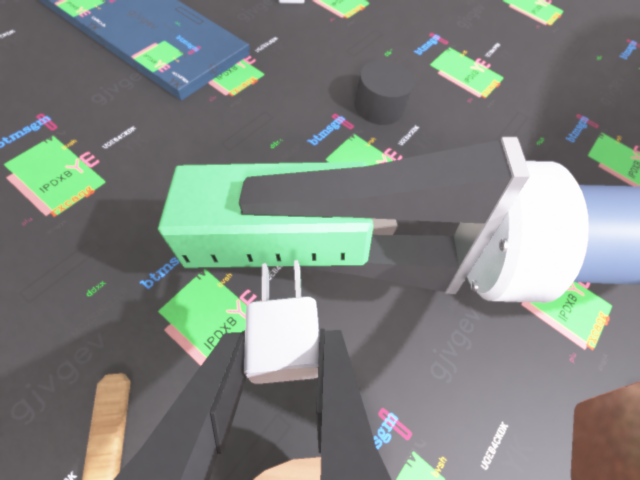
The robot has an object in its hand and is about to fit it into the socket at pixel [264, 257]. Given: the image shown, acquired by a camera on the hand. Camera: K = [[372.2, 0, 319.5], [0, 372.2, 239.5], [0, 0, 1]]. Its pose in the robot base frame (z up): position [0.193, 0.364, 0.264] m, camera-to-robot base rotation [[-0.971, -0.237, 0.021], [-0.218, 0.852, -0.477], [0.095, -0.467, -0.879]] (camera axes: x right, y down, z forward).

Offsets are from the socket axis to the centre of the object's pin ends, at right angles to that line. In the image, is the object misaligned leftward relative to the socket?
No
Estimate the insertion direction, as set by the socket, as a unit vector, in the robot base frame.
[0.21, -0.97, -0.10]
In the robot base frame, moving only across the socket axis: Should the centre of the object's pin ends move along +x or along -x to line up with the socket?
+x
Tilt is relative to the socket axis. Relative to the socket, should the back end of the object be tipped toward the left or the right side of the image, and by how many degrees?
Toward the left side, 4 degrees
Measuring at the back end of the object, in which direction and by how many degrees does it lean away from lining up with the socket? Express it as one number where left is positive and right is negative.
-4°
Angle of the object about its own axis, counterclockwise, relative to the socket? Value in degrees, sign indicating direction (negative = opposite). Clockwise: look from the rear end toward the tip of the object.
+1
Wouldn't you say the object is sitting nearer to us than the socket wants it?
Yes
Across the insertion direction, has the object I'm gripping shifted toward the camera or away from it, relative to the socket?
It has shifted toward the camera.
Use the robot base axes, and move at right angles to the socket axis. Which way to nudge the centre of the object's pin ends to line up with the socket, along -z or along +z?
-z
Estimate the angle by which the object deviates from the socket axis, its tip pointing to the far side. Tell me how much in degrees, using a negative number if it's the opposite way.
+1
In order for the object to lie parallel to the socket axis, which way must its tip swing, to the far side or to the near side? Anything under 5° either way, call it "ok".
ok
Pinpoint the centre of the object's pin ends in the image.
[281, 265]
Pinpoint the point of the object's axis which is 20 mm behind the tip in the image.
[282, 311]
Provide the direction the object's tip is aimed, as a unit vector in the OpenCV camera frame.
[-0.08, -0.83, 0.56]
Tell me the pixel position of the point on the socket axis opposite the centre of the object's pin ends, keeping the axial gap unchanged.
[262, 279]
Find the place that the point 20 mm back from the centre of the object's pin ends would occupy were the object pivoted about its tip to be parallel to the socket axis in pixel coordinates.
[278, 312]
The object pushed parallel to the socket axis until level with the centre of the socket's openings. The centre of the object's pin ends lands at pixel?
[282, 243]
